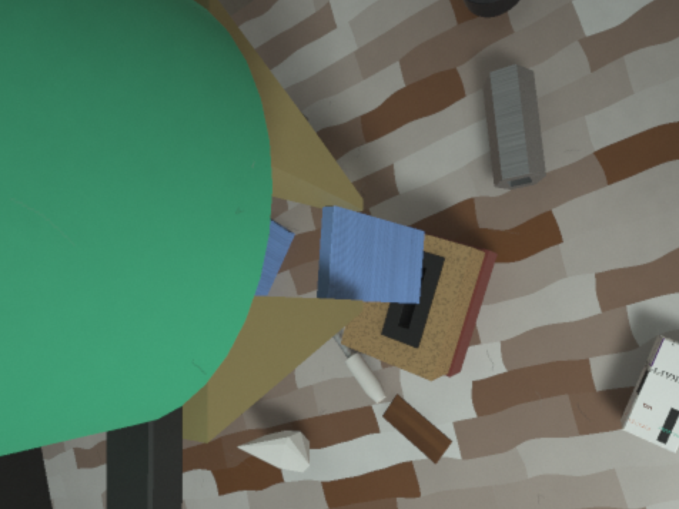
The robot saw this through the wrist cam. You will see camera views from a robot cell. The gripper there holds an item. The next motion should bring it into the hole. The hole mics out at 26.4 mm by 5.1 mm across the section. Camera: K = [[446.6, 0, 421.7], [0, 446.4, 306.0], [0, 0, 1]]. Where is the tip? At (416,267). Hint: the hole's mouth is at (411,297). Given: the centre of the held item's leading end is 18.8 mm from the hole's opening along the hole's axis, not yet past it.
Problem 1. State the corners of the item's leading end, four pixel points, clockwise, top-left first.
(414,231), (424,231), (419,303), (408,302)
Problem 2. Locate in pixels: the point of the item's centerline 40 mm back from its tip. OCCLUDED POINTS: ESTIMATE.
(340,255)
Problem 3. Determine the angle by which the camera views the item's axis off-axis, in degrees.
34°
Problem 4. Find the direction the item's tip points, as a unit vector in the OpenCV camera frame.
[0.55, 0.02, 0.84]
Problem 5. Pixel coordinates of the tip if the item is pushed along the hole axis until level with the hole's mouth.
(434,270)
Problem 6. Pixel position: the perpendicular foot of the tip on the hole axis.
(391,296)
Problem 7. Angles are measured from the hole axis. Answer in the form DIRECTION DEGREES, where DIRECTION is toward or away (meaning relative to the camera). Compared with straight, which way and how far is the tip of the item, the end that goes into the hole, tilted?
toward 11
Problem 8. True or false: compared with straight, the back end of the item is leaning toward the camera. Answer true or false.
false
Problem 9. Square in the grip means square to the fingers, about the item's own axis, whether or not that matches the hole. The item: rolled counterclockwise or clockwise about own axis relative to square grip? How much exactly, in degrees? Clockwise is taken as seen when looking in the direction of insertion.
clockwise, 5°
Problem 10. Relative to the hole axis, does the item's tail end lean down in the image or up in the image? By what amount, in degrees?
up, 1°
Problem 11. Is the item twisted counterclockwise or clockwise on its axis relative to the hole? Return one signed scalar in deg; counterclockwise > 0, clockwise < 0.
13
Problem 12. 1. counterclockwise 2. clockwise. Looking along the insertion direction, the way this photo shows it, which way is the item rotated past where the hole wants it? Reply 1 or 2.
1
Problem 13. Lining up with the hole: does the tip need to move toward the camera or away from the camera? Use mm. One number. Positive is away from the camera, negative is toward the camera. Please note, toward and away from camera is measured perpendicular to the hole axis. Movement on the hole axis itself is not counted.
9.2
